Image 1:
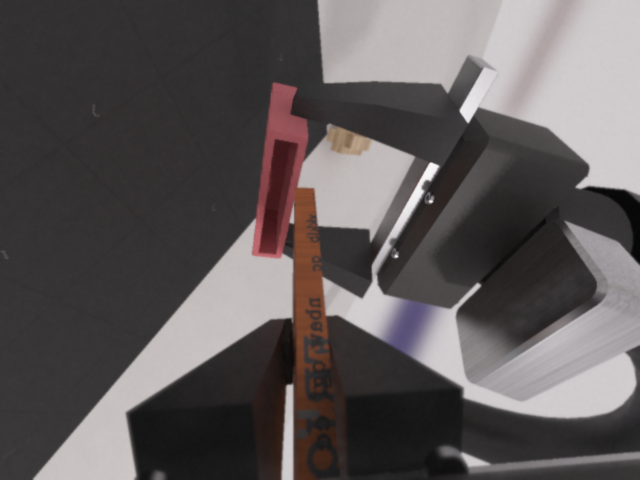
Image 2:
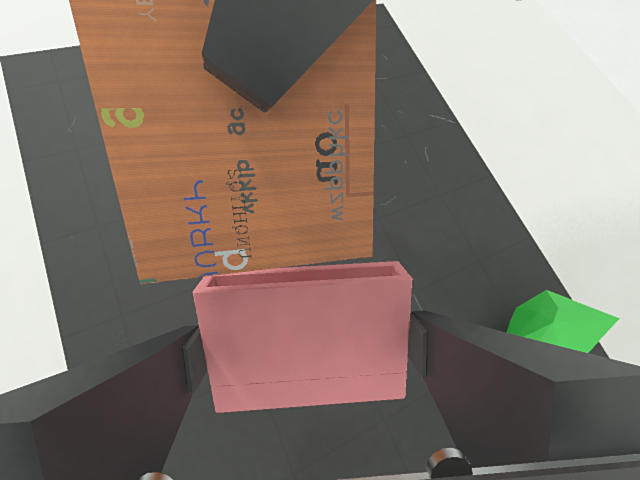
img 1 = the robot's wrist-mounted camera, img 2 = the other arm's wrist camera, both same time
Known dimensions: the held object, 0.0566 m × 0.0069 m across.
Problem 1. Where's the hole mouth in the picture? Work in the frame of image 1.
[275, 207]
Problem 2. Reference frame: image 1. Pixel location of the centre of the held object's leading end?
[301, 243]
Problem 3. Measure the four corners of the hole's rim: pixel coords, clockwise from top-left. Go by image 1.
[274, 139], [298, 144], [275, 254], [258, 252]
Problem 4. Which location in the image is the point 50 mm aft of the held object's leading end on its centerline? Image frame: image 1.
[305, 365]
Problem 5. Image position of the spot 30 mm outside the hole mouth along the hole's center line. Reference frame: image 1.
[271, 264]
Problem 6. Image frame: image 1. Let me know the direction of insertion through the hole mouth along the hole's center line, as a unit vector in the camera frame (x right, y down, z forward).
[-0.07, -0.72, 0.70]
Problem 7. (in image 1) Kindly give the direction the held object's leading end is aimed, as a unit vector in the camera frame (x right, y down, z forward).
[-0.07, -0.72, 0.70]
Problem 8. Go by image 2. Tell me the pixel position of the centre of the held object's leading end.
[264, 264]
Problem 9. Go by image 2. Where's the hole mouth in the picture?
[303, 275]
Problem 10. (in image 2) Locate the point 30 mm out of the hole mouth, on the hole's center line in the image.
[297, 176]
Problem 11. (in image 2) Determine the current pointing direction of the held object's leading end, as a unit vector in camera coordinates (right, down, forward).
[0.04, 0.95, 0.31]
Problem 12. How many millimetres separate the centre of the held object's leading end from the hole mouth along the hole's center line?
9.3 mm
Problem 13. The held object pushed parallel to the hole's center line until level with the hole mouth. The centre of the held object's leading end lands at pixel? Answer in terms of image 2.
[267, 296]
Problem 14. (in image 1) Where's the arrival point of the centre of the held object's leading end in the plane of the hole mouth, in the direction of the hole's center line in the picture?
[301, 228]
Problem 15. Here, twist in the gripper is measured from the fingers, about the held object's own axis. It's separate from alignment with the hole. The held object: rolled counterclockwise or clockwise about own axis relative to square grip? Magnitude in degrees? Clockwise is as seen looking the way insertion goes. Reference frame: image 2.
Clockwise, 5°
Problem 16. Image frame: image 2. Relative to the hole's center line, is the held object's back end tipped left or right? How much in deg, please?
0°
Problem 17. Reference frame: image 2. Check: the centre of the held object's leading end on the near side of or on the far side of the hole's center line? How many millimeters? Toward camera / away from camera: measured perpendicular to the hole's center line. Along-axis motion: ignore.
Near side, 11.7 mm
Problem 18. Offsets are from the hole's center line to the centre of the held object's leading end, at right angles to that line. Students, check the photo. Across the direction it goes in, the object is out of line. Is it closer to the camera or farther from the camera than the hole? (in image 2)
Closer
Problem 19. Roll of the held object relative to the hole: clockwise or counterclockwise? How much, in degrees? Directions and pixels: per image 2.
Counterclockwise, 9°
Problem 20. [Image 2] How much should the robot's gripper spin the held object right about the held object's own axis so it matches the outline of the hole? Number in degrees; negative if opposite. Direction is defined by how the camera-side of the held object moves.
-9
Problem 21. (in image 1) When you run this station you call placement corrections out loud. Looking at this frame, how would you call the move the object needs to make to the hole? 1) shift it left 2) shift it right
1
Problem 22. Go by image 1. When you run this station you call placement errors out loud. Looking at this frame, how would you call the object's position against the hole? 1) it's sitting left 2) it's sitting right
2
